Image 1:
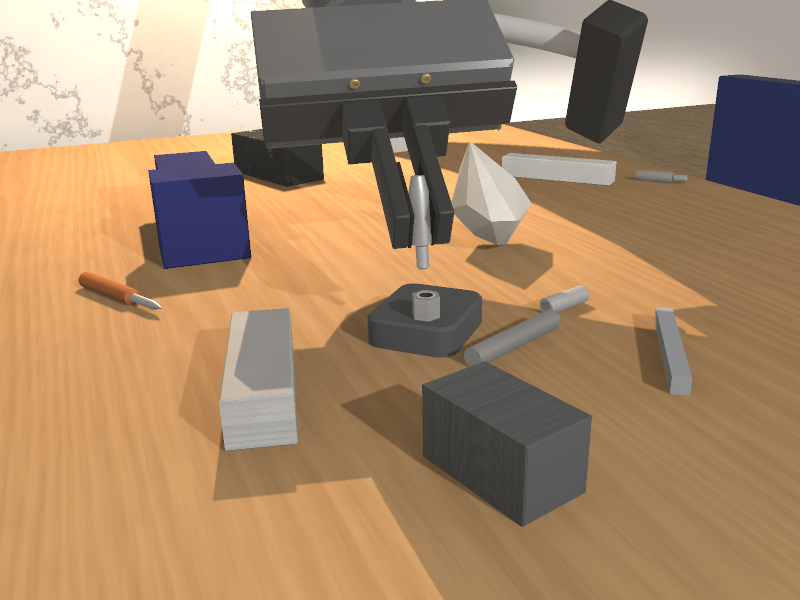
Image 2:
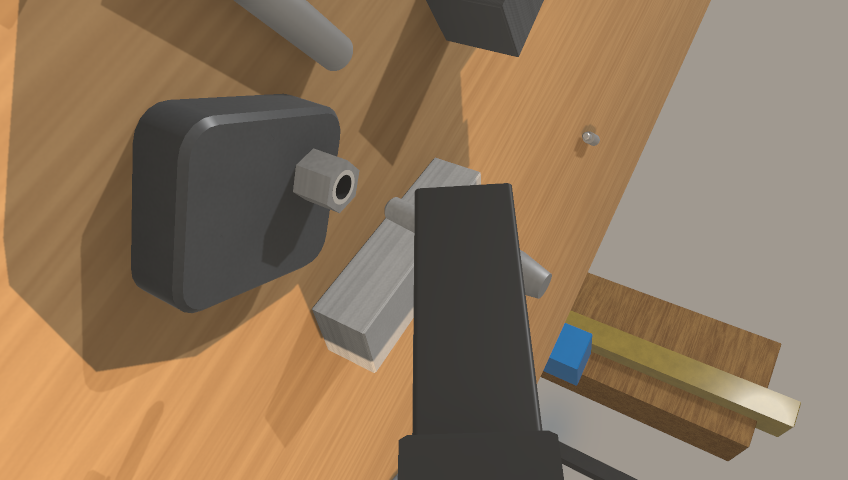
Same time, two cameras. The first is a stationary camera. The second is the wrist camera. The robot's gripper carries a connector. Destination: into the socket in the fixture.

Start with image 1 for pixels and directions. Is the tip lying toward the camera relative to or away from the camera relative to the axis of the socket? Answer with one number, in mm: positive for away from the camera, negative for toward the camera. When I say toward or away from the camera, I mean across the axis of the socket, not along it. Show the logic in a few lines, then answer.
Image 1: tip at (423, 268), socket at (425, 294)
Image 2: tip at (389, 206), socket at (343, 187)
Let g be the gap along the axis, d the offset away from image 1's camera, and s the offset to the right in image 1
s ≈ -1.1 mm
In image 1 it looks 11.6 mm out along the axis: 0.93 g + 0.36 d = 11.6
In image 2 it looks 11.3 mm out along the axis: 0.85 g - 0.39 d - 0.36 s = 11.3
Solving: g = 12.6 mm, d = -0.4 mm
Answer: -0.4
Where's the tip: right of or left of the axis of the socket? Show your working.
Tip at (423, 268), socket at (425, 294)
Gap along the axis ≈ 12.6 mm
Pushed straight in, it lands at (423, 295)
Its miss has a component of 2.5 px left
Scale that way ≈ 2.26 px/mm
Offset = 2.5 / 2.26 = 1.1 mm
Answer: Left
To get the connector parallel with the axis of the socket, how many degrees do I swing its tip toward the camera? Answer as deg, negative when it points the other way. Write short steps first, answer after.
If it were straight, the connector would be seen about 71° from end-on
It's seen about 76° from end-on
Its back end leans 76 - 71 = 5° away from the camera, so its tip points toward the camera
Answer: -5
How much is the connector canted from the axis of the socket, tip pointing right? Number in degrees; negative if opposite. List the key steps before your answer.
Tip at (423, 268)
30 mm back along its center line: (418, 199)
If it were straight, that would be at (422, 201)
The difference has a component of 3.5 px left
At about 2.37 px/mm, that's 3.5 / 2.37 = 1.5 mm
Its back end leans asin(1.5 / 30) = 3° that way, so its tip points right
Answer: 3
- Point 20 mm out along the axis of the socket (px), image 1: (425, 251)
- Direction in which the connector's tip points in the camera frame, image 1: [0.07, 0.96, 0.28]
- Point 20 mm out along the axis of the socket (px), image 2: (415, 214)
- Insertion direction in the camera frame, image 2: [-0.86, -0.33, 0.39]
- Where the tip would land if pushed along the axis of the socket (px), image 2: (345, 190)
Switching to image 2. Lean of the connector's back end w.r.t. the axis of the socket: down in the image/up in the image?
Down
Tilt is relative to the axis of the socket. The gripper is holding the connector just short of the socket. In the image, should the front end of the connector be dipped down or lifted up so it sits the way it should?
down
